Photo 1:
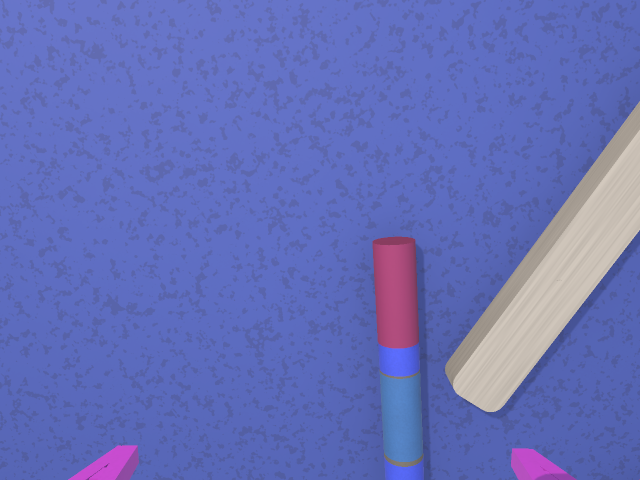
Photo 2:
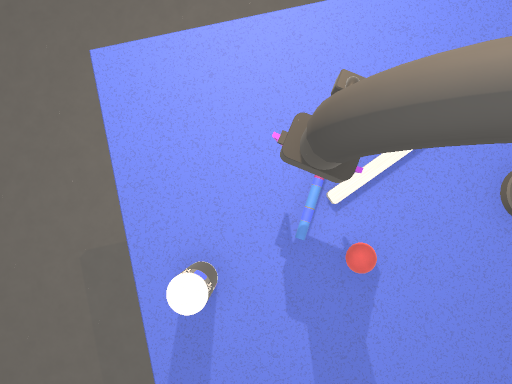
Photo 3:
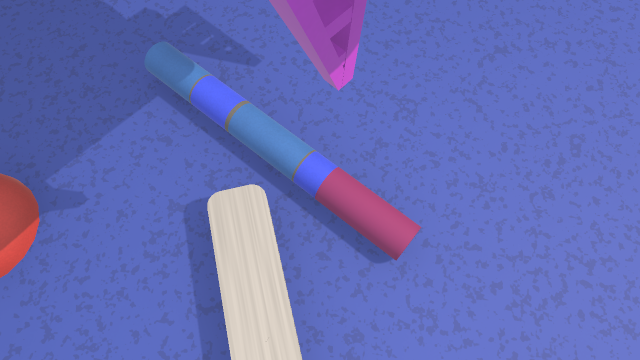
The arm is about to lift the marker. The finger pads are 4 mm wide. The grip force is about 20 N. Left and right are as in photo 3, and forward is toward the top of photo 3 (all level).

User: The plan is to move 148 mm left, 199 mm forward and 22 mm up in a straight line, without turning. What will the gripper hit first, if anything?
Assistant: The can
